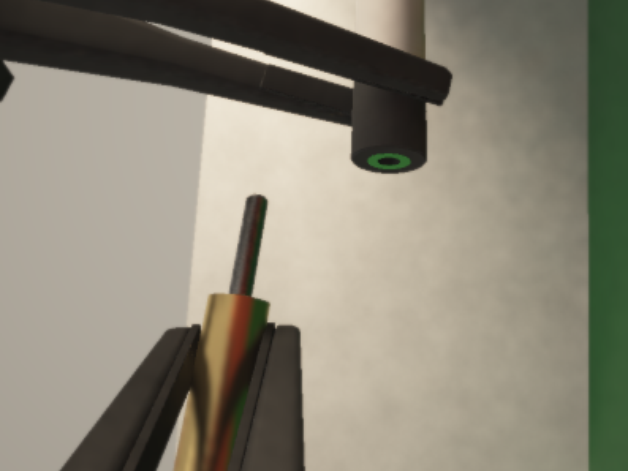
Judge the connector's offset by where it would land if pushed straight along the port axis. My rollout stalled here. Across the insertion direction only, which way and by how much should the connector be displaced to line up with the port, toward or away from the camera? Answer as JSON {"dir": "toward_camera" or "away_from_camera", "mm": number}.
{"dir": "away_from_camera", "mm": 8}
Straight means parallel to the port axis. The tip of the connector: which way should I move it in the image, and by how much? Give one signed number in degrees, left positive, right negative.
4°
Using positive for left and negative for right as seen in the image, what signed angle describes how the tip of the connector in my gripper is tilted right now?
-4°
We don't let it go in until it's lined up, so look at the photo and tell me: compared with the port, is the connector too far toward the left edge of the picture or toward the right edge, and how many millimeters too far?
Toward the left edge, 24 mm
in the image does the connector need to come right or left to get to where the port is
right
